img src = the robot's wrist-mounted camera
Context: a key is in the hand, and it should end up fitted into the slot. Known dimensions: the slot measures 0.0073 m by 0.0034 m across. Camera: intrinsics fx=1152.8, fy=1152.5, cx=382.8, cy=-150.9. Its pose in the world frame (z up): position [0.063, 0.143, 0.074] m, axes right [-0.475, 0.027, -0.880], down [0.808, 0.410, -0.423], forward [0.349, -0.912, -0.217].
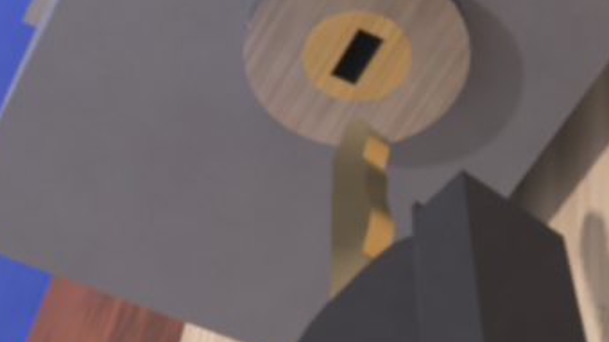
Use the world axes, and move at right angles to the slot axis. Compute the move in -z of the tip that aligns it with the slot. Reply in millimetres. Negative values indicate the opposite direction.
-0.6

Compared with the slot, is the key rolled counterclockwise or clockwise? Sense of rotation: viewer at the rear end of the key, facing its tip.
Clockwise

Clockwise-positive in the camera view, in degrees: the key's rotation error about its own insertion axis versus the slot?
11°

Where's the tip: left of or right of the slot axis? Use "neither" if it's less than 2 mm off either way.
neither

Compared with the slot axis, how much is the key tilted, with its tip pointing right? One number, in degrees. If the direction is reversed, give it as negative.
-1

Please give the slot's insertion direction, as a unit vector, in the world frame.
[-0.01, -1.00, 0.00]

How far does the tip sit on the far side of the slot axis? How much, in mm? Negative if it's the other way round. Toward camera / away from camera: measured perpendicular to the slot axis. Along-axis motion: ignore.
0.3

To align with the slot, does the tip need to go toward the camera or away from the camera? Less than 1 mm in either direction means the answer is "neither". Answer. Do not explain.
neither

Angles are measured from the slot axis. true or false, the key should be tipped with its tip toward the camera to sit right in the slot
true

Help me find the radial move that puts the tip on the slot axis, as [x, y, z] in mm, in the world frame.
[0.0, 0.0, 0.6]

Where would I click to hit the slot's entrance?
[357, 56]

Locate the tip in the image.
[361, 128]

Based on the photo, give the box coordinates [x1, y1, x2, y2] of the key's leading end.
[346, 116, 377, 141]

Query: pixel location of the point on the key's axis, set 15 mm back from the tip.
[364, 226]

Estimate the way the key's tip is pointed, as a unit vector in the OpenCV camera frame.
[-0.03, -0.39, 0.92]

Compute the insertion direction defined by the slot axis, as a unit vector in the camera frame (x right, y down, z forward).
[-0.02, -0.42, 0.91]

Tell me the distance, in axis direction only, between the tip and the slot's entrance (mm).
12.6

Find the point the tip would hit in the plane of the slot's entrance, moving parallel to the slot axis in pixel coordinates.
[361, 58]

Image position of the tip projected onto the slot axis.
[357, 126]
